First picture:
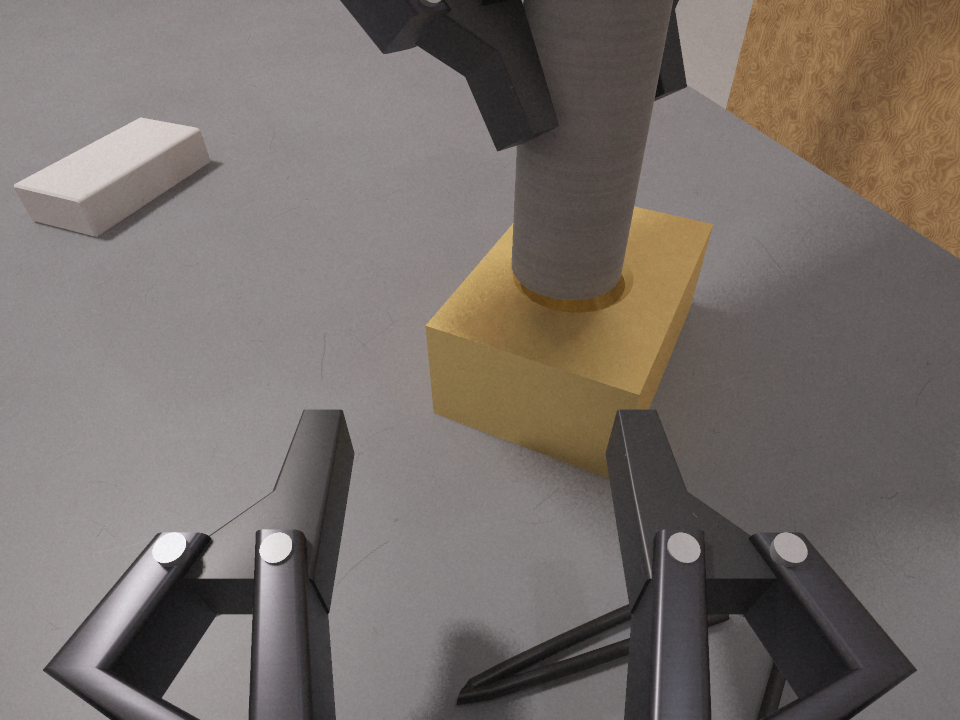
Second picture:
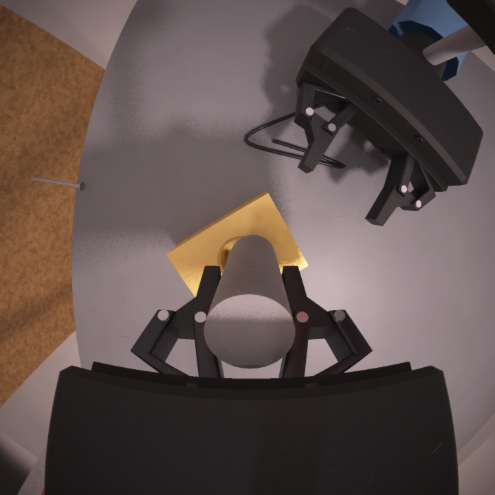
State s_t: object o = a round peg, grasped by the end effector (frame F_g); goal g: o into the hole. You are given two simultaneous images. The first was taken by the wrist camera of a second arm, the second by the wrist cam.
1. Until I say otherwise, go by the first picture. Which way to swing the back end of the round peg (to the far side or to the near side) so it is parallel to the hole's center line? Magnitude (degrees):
near side, 1 deg
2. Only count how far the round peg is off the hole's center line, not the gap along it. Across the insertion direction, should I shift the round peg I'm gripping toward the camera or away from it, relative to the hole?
I should shift it away from the camera.
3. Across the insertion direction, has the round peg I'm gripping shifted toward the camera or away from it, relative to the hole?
It has shifted toward the camera.
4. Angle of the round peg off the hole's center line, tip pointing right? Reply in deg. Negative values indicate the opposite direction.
-1
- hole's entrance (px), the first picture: (572, 274)
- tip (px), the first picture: (566, 266)
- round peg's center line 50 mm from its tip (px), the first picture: (589, 63)
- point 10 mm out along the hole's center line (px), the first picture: (575, 243)
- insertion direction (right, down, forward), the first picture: [0.01, 0.73, 0.69]
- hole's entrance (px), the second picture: (242, 260)
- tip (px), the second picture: (252, 257)
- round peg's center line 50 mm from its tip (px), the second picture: (251, 290)
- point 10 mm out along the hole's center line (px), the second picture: (241, 265)
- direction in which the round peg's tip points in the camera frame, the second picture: [0.02, -0.25, 0.97]
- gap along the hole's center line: 8.3 mm
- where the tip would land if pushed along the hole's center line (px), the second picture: (252, 253)
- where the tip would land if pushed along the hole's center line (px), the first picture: (563, 292)
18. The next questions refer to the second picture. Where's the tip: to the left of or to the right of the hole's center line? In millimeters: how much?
right, 6.7 mm
